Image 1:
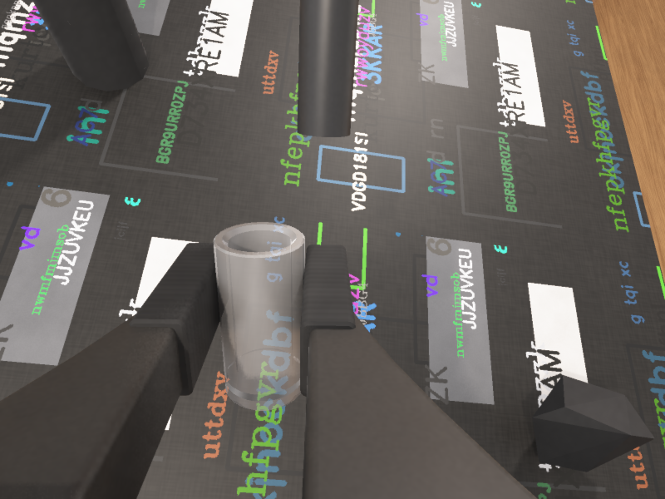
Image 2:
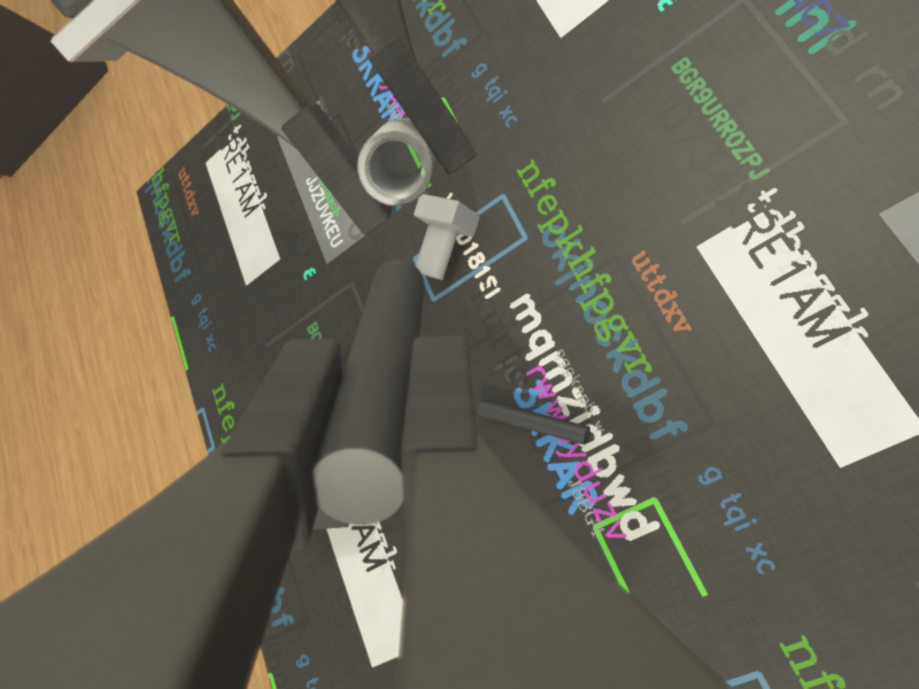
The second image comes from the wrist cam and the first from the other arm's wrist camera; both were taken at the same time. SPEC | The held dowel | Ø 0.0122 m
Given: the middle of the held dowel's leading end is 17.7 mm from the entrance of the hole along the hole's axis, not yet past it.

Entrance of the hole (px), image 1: (259, 237)
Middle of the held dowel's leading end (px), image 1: (323, 133)
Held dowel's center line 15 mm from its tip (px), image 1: (326, 62)
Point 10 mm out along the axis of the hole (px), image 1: (257, 189)
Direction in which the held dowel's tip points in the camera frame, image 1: [-0.05, 0.92, 0.38]
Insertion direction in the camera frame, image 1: [-0.02, 0.92, 0.40]
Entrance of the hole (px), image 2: (395, 168)
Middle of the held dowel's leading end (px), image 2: (398, 284)
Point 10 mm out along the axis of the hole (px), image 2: (392, 174)
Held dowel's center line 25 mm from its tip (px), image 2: (390, 327)
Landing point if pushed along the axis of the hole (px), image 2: (403, 263)
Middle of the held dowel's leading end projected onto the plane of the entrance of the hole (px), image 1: (322, 206)
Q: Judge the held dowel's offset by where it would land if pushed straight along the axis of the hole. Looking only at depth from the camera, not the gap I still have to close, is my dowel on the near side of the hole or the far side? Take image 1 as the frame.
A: It's on the far side.
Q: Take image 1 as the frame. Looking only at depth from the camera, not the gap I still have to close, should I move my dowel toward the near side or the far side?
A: Toward the near side.
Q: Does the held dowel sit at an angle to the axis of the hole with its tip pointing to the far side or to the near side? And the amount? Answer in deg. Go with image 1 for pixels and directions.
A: 1° to the near side
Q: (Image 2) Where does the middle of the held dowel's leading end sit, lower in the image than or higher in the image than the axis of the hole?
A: Lower
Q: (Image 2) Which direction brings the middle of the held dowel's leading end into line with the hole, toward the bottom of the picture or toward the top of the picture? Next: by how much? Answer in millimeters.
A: 24.1 mm up
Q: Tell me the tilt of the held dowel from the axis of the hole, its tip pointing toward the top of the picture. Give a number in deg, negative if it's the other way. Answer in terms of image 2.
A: 2
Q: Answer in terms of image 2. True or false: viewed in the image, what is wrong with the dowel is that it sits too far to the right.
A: True
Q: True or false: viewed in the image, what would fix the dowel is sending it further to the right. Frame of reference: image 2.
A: False
